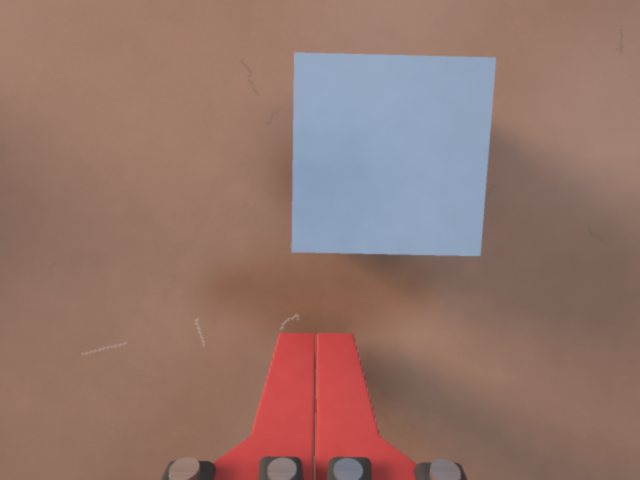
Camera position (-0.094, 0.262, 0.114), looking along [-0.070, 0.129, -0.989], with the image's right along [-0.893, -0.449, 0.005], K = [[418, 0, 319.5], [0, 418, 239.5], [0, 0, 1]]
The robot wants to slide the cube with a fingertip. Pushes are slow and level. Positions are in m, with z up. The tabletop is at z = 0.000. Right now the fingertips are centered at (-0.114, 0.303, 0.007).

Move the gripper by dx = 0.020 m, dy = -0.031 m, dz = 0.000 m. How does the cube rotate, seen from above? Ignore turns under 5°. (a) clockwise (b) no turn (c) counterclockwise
a
